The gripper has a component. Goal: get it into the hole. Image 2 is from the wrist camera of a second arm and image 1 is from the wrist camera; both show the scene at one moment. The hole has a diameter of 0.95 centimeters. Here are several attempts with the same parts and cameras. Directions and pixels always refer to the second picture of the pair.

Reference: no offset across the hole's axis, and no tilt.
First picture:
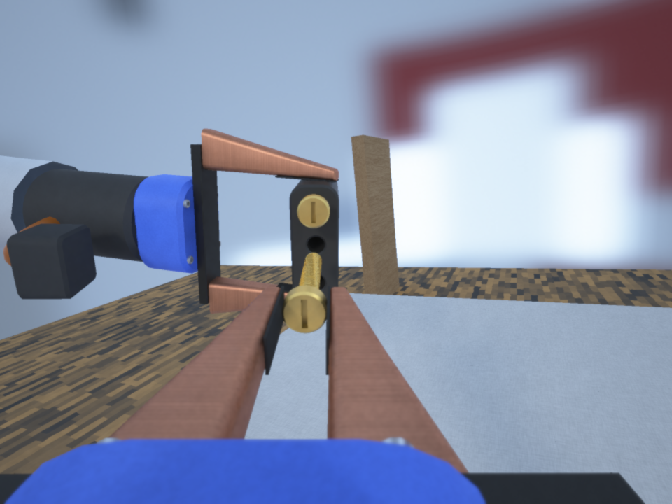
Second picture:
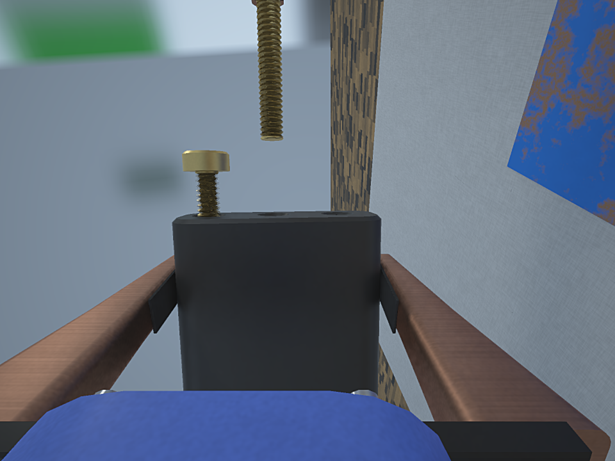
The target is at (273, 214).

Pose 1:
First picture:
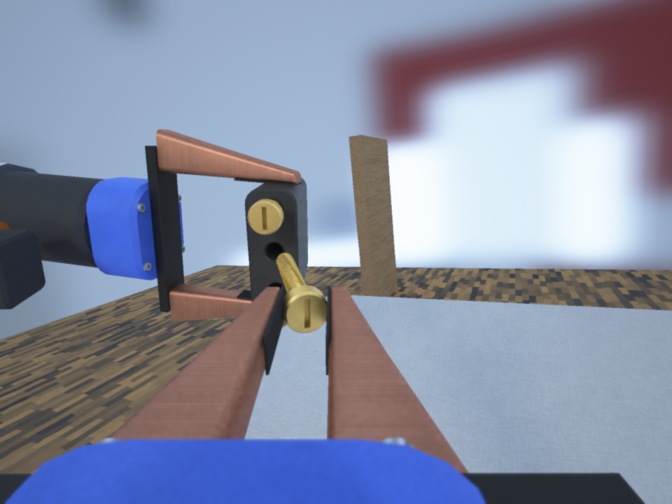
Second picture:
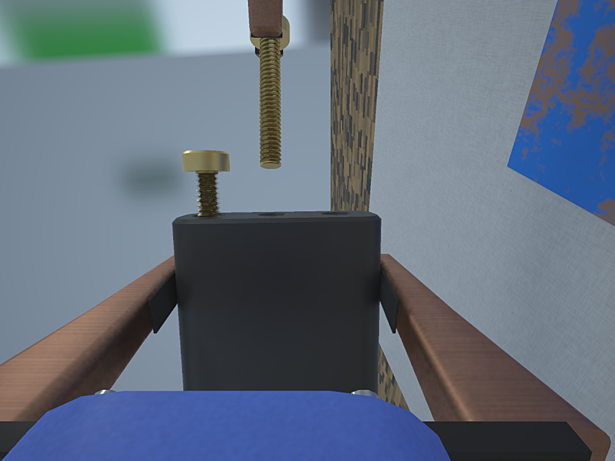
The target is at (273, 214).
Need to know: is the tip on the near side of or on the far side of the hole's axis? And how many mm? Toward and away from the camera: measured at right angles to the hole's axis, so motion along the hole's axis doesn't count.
Far side, 8 mm

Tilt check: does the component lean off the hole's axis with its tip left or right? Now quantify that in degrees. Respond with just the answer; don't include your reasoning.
Left, 1°
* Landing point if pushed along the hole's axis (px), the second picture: (271, 212)
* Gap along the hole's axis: 17 mm

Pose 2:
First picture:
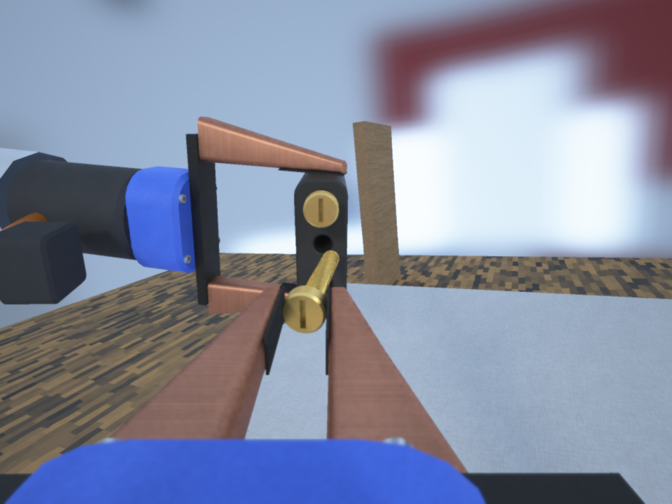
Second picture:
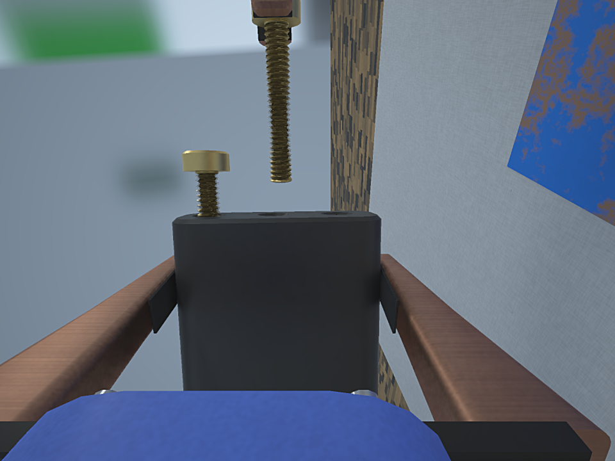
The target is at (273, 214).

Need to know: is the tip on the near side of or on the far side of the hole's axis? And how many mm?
Far side, 4 mm

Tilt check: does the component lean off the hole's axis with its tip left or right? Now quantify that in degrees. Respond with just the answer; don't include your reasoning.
Right, 1°
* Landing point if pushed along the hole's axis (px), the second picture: (281, 213)
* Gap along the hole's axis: 11 mm

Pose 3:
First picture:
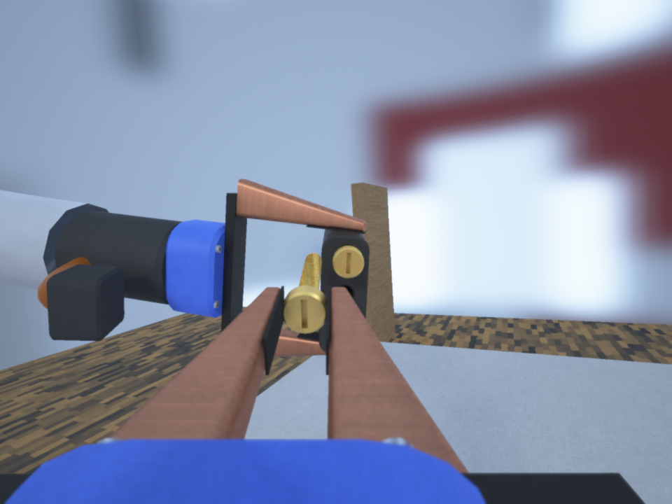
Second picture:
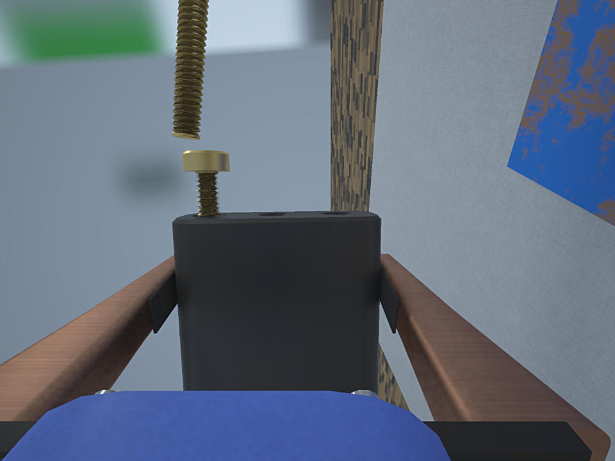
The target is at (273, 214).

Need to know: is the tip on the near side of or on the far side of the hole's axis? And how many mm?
Near side, 13 mm

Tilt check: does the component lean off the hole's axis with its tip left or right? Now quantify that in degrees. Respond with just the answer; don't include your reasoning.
Left, 7°
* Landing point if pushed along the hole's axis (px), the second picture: (190, 220)
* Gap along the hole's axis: 24 mm

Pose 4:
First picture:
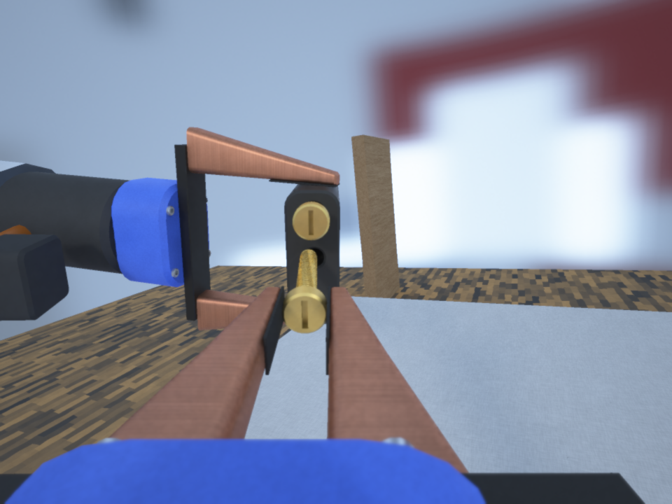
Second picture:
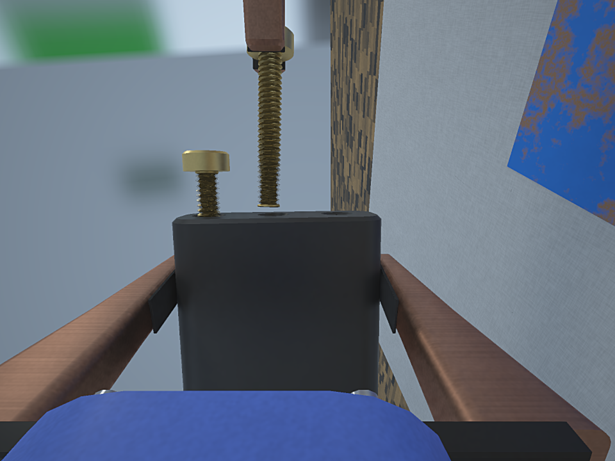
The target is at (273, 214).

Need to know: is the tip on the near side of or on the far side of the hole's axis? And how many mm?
Near side, 2 mm

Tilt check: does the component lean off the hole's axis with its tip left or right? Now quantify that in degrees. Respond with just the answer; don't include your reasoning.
Left, 2°
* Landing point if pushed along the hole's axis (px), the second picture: (268, 215)
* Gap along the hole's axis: 3 mm

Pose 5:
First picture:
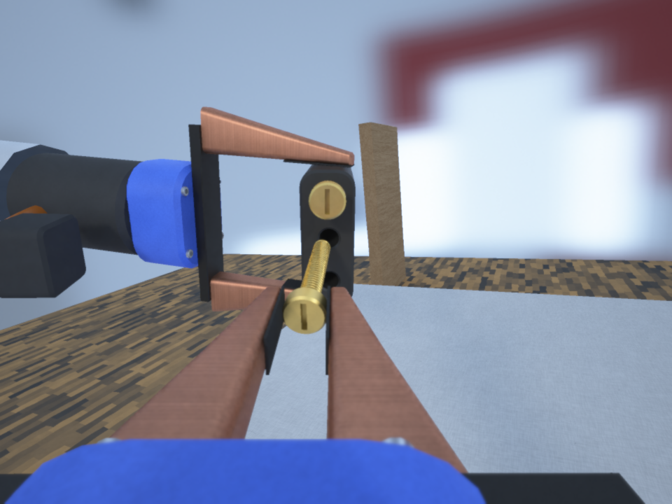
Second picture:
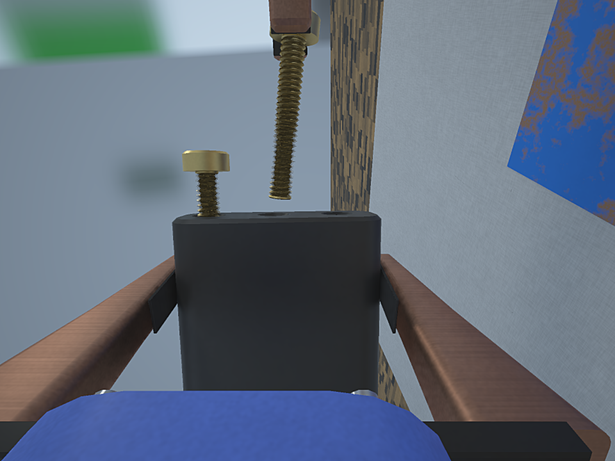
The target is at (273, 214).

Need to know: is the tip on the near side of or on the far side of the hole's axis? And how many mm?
Near side, 3 mm

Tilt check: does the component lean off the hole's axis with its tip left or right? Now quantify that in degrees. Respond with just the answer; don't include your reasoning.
Left, 6°
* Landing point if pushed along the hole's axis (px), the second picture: (280, 215)
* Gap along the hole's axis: 6 mm
